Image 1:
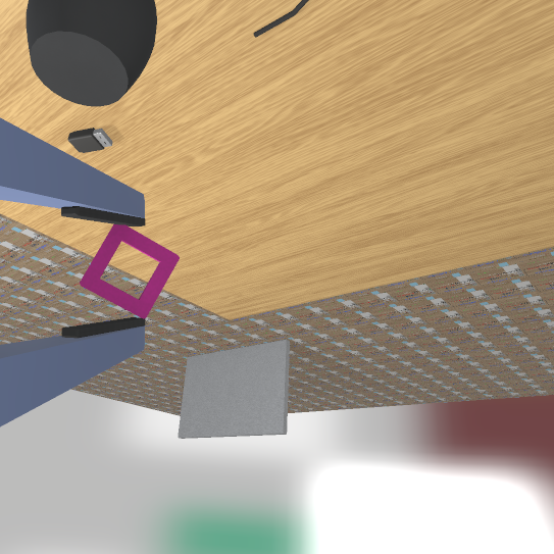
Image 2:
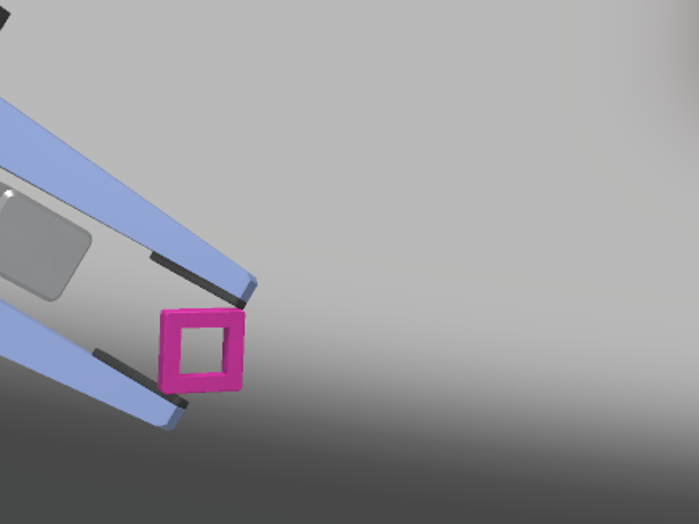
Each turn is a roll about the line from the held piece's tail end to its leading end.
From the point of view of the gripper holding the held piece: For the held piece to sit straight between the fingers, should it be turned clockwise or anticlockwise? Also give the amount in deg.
Anticlockwise, 29.5 degrees
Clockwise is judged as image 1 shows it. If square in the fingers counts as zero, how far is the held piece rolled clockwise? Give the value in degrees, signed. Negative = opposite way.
+29.5
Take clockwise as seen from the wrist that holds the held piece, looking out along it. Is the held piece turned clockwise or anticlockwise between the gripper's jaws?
Clockwise
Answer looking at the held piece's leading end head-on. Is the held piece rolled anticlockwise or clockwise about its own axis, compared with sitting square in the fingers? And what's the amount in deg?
Anticlockwise, 29.5 degrees
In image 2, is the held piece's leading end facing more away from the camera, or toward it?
Toward
